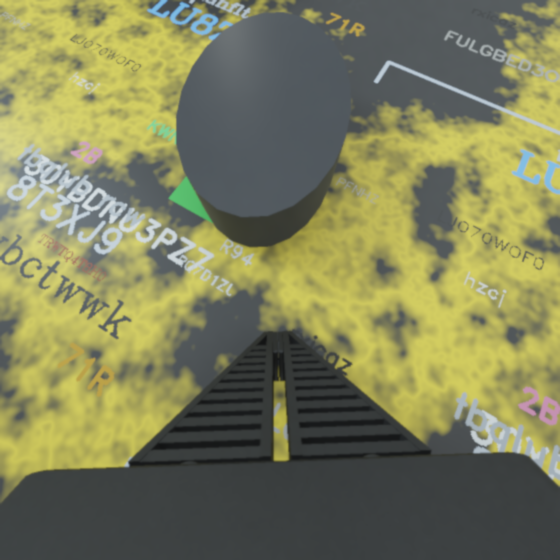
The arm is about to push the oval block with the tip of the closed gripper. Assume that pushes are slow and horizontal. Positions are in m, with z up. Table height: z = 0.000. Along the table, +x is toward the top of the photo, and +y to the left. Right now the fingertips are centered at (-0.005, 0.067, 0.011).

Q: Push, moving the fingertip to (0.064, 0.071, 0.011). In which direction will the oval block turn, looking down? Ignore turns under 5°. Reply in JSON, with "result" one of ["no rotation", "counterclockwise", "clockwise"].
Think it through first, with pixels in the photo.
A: The push goes from (278, 345) to (270, 209).
In the photo, it goes mostly up.
The center of mass is at (266, 129). Projected to the push's height, it's at (267, 137).
The push's line passes through the center of mass.
Pushing up, through the center of mass, slides it with almost no turn.
Answer: {"result": "no rotation"}
